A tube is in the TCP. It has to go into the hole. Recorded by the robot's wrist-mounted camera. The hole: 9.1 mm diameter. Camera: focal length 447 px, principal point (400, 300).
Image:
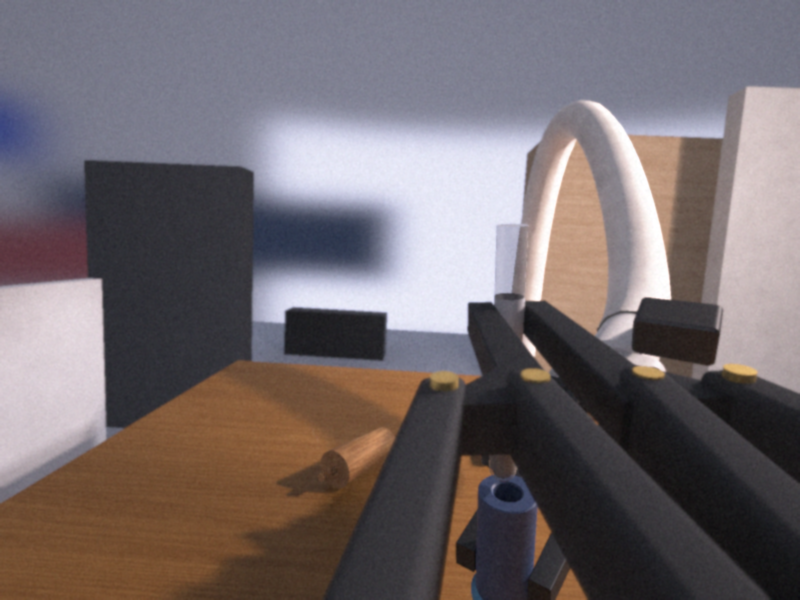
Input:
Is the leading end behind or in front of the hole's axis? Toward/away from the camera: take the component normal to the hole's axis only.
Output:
behind
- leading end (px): (502, 478)
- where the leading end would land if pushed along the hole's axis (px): (501, 485)
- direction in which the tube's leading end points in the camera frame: [0.02, 0.97, 0.26]
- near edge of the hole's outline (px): (507, 501)
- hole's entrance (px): (507, 491)
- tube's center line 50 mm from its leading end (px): (508, 330)
